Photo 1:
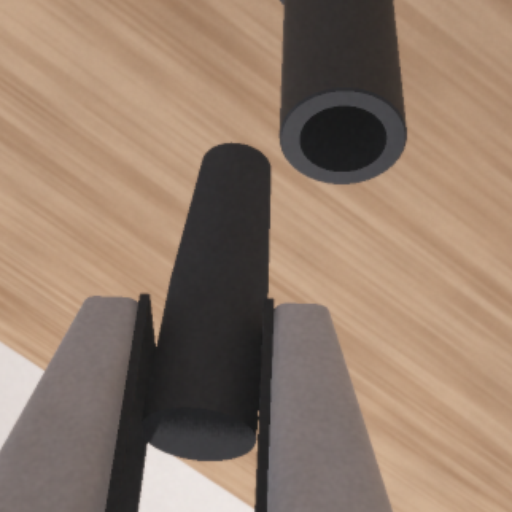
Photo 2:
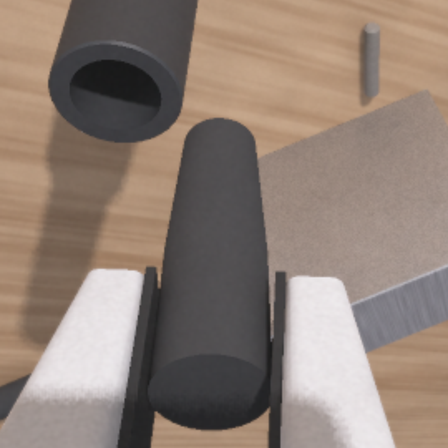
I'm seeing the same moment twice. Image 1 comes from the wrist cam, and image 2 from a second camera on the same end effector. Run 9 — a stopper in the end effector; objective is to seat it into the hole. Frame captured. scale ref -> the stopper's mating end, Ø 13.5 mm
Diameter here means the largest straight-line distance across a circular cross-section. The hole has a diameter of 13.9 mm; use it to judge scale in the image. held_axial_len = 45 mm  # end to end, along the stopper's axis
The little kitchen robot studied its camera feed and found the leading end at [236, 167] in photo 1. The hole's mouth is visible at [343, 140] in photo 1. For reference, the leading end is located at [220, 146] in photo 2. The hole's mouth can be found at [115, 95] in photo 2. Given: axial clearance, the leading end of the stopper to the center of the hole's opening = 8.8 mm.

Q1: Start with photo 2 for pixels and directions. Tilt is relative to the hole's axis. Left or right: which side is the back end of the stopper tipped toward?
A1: Right

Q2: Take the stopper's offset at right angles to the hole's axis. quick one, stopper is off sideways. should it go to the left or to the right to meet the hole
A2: to the left

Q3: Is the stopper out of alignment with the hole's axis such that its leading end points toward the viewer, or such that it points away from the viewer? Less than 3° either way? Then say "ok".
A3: away

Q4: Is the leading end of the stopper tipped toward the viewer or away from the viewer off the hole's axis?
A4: away
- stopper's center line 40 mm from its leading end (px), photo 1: [202, 401]
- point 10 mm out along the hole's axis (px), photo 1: [344, 183]
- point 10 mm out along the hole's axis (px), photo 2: [105, 141]
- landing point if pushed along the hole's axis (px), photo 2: [224, 107]
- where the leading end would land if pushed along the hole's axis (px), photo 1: [239, 129]

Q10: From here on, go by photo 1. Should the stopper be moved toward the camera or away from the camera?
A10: away from the camera
